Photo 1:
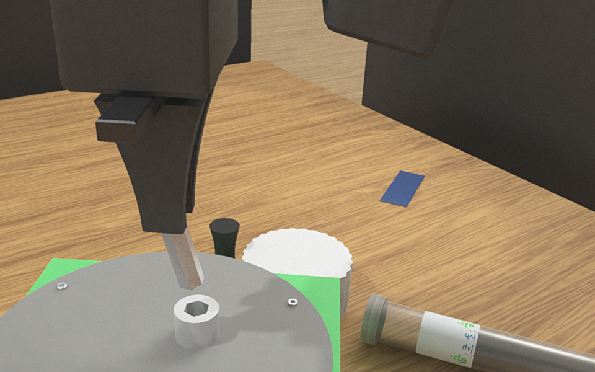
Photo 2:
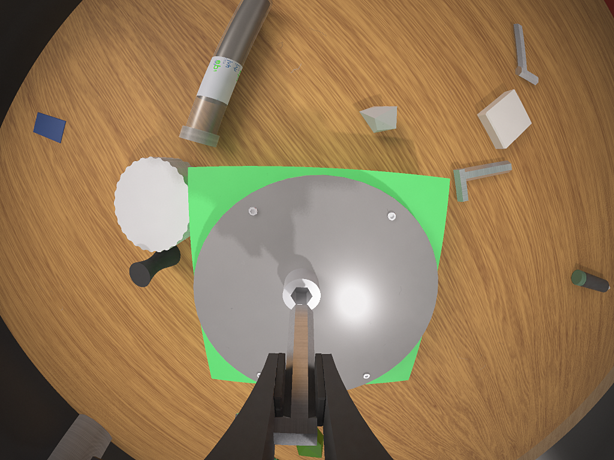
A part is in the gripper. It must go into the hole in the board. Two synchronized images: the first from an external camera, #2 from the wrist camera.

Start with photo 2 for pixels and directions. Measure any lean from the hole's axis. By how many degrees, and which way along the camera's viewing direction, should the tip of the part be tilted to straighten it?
14.2° away from the camera

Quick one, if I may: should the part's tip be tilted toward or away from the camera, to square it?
Away

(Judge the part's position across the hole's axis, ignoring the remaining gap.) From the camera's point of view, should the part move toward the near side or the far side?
Toward the near side.
